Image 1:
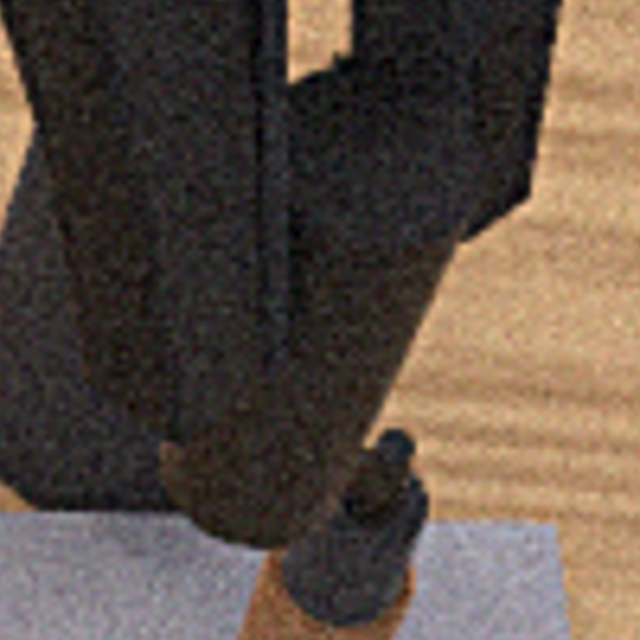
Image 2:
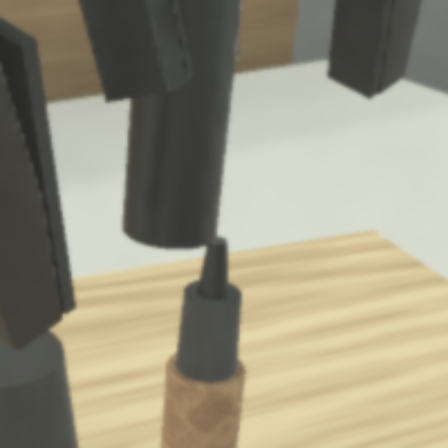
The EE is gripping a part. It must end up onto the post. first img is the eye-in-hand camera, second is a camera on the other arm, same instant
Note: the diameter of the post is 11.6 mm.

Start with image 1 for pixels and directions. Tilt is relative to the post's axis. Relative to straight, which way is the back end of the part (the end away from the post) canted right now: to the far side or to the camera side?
Far side

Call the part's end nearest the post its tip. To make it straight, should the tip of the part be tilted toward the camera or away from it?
The tip should be tilted 4° away from the camera.

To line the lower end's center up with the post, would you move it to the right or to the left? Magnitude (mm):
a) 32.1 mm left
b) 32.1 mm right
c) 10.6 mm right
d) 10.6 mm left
c

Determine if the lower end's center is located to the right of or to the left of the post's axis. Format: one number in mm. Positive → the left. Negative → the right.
+10.6

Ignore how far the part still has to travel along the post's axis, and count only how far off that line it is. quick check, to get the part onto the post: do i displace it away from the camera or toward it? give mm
away from the camera, 10.8 mm

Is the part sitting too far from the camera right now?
No

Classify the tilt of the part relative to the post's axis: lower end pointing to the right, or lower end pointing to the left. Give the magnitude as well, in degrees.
left, 2°

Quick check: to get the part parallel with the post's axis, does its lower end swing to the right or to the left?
right

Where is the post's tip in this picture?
[395, 445]

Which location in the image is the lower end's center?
[251, 470]

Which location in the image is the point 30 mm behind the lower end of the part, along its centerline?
[338, 245]

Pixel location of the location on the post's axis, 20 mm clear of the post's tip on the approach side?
[448, 322]

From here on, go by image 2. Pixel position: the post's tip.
[217, 240]

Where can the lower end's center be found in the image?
[169, 233]

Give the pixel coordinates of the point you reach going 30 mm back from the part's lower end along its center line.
[186, 39]

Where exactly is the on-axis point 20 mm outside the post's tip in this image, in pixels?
[228, 129]

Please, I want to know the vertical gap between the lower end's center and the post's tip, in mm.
6.5 mm

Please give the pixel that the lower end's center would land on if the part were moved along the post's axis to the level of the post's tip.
[167, 269]

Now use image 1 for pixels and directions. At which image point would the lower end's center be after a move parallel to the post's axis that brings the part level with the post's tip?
[239, 506]

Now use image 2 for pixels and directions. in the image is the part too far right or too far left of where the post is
too far left

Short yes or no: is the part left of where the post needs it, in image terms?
Yes

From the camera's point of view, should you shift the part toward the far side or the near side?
The far side

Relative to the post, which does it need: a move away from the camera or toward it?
away
